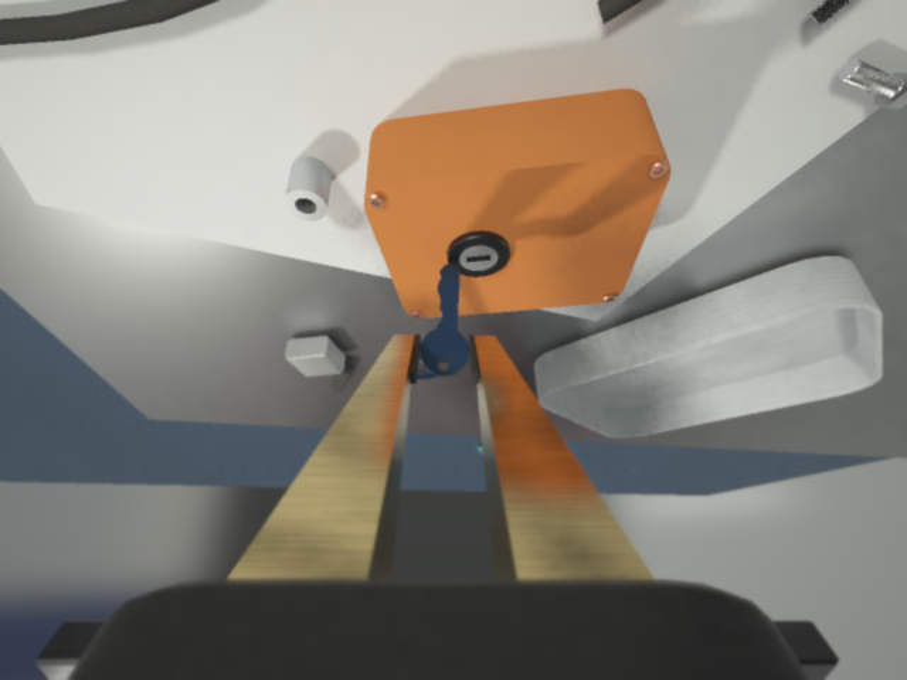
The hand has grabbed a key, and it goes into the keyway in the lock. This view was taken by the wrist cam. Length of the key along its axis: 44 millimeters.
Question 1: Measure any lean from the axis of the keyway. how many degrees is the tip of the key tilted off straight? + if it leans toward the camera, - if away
+13°
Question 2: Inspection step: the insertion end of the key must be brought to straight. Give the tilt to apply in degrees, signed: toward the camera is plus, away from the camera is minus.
-13°
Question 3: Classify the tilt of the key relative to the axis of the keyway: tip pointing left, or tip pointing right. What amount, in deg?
Right, 5°
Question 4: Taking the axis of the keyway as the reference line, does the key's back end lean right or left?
Left
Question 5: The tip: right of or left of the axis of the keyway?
Left
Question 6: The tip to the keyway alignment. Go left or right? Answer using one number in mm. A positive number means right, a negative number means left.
11.7
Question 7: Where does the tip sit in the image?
[449, 265]
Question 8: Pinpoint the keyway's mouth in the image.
[478, 258]
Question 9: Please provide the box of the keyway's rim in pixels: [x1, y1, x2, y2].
[466, 254, 491, 262]
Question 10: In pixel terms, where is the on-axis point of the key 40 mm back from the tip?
[443, 364]
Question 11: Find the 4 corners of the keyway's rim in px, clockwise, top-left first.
[466, 257], [490, 254], [491, 260], [466, 262]
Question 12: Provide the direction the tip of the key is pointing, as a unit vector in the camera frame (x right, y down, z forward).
[0.05, -0.97, 0.25]
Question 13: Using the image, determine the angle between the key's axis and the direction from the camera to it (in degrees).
64°
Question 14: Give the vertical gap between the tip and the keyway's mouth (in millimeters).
1.6 mm
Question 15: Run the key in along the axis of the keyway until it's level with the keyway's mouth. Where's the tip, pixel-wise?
[449, 262]
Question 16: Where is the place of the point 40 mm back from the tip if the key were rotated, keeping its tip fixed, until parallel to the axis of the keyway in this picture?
[451, 356]
